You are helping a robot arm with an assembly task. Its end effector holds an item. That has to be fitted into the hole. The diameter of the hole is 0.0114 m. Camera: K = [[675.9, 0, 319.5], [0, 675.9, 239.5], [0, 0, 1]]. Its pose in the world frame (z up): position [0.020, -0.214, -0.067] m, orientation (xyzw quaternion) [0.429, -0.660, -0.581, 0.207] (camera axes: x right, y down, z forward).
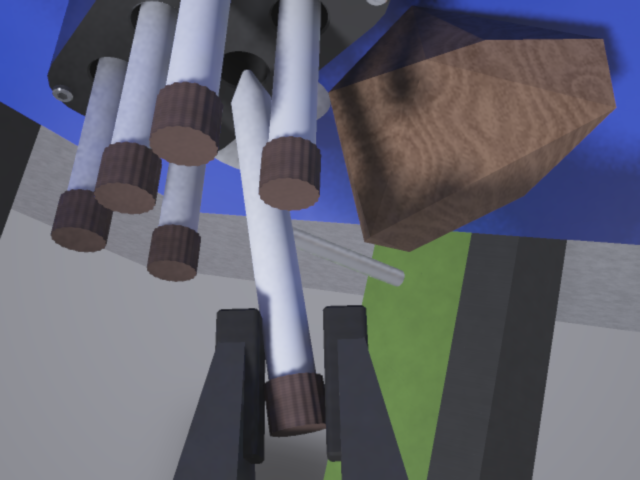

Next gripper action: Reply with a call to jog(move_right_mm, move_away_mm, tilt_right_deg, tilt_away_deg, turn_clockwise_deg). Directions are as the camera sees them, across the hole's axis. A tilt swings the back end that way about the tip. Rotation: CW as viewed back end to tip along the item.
jog(-1.1, 3.9, -12, -3, 0)
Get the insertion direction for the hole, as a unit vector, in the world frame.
[-0.10, 0.30, -0.95]
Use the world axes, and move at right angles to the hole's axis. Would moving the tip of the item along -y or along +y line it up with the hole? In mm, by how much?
+y, 3.3 mm
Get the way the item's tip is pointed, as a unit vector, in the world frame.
[0.08, 0.40, -0.91]
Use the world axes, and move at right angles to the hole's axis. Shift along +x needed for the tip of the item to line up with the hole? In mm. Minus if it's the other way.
-2.1
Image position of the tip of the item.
(247, 73)
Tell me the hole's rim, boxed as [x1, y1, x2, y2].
[216, 52, 268, 88]
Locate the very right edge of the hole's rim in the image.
(267, 74)
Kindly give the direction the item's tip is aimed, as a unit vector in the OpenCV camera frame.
[-0.16, -0.90, 0.40]
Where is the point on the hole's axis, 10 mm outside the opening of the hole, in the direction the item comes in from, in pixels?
(238, 106)
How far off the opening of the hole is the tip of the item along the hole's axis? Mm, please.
3.8 mm
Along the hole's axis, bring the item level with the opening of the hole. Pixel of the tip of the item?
(248, 59)
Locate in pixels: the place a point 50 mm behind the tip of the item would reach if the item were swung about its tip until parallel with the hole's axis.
(225, 286)
